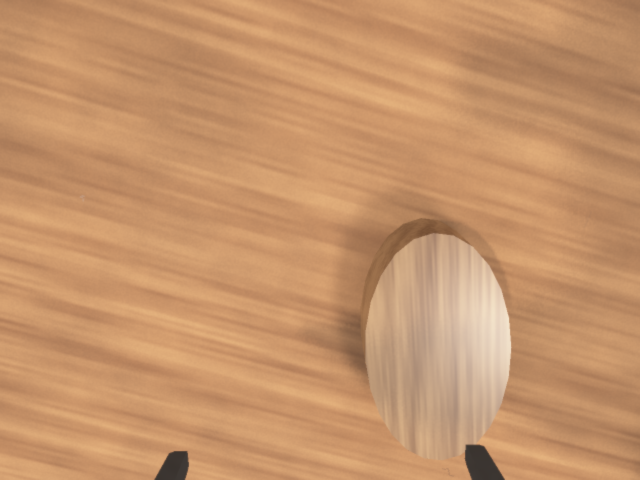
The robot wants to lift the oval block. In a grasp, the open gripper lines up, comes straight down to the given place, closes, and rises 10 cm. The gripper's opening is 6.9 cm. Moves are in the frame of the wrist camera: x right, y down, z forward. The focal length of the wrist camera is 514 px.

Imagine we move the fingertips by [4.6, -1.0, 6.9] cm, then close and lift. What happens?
It's held firmly, and lifts cleanly.
